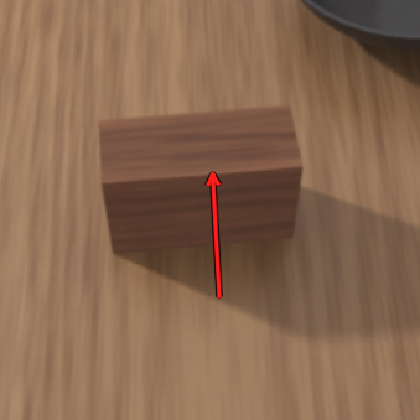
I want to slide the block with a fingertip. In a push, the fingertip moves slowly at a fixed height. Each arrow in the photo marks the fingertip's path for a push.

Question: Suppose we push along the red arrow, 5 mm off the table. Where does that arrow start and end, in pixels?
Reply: From (219, 296) to (212, 174)

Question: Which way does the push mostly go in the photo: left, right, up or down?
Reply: up

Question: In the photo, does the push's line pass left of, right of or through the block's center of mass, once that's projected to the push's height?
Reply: Right of it

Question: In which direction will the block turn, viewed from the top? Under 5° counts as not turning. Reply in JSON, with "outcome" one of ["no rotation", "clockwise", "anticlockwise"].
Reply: {"outcome": "anticlockwise"}
